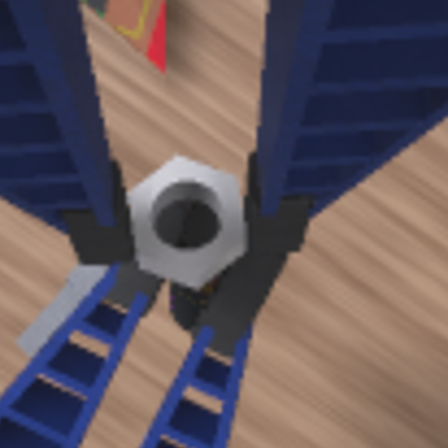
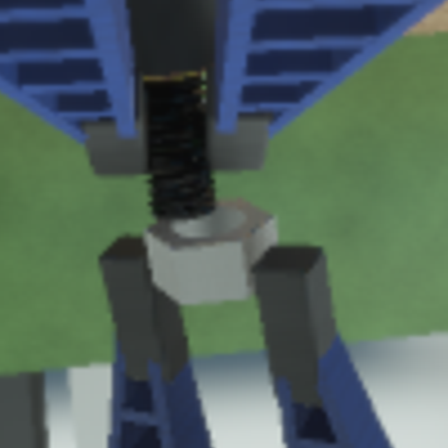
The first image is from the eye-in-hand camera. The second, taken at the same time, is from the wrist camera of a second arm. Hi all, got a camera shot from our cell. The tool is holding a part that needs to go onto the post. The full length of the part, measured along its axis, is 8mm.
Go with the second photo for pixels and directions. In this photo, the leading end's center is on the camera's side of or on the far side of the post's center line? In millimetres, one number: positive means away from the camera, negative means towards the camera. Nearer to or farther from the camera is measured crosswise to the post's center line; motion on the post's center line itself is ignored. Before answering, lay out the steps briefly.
Leading end at (208, 221), post at (183, 211)
Gap along the axis ≈ 1.0 mm
Pushed straight on, it lands at (208, 214)
Its miss has a component of 5.8 px towards the camera
Scale that way ≈ 2.11 px/mm
Offset = 5.8 / 2.11 = 2.7 mm
Answer: -2.7
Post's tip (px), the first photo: (214, 226)
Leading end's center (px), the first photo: (187, 231)
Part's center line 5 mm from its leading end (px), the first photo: (187, 222)
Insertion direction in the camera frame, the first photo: [-0.01, 0.13, 0.99]
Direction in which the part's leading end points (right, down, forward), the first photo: [0.01, 0.22, 0.97]
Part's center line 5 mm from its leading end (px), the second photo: (213, 253)
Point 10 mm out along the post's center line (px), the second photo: (190, 276)
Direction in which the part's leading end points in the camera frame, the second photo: [-0.15, -0.93, -0.34]
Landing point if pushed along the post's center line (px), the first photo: (187, 232)
